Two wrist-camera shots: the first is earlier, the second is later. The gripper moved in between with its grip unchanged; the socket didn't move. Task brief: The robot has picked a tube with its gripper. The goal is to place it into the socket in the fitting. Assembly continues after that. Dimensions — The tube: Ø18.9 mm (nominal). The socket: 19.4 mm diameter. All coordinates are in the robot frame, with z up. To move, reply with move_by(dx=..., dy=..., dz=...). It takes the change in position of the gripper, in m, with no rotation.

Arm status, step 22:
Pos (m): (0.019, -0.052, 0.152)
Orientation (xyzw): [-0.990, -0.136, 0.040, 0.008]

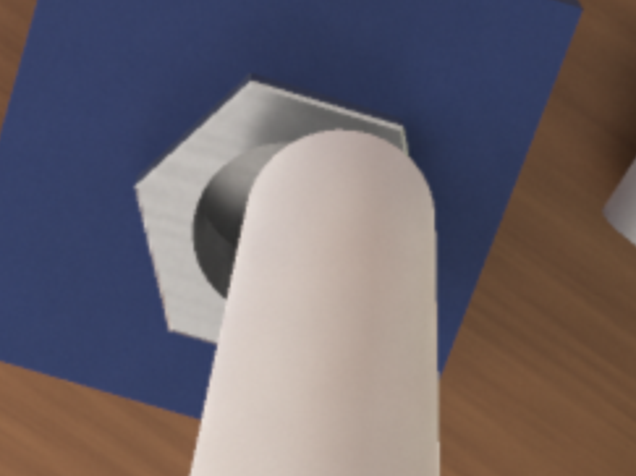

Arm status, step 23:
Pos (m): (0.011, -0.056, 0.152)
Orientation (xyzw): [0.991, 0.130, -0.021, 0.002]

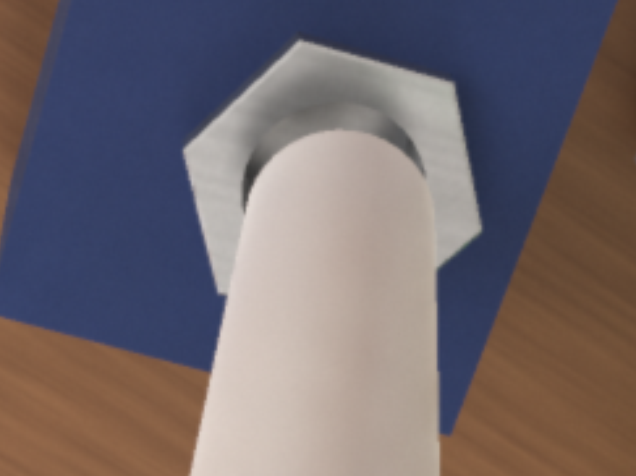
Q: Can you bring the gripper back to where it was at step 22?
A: move_by(dx=0.008, dy=0.004, dz=0.000)
